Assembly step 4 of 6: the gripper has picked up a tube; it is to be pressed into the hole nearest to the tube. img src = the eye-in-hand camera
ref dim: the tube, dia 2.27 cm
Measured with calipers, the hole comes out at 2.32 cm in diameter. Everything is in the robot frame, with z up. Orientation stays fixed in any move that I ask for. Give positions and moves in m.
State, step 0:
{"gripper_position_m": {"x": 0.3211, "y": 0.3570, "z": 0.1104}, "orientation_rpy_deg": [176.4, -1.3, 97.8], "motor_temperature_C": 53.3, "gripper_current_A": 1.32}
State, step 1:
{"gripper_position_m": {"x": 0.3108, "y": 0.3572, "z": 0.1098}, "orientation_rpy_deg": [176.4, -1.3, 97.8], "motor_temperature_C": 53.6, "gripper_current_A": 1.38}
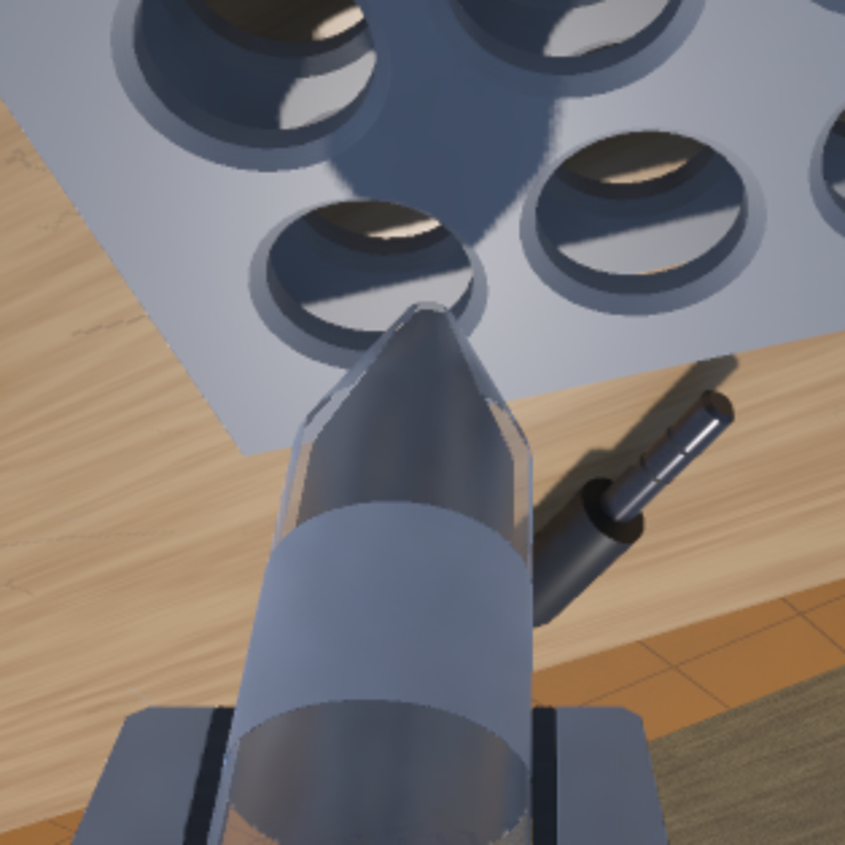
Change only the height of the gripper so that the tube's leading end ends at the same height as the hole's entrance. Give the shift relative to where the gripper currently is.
{"x": 0.0000, "y": 0.0000, "z": -0.0055}
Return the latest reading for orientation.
[176.4, -1.3, 97.8]
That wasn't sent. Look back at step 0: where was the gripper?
{"x": 0.3211, "y": 0.3570, "z": 0.1104}
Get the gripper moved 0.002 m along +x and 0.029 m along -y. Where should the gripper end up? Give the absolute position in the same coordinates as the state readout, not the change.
{"x": 0.3128, "y": 0.3282, "z": 0.1098}
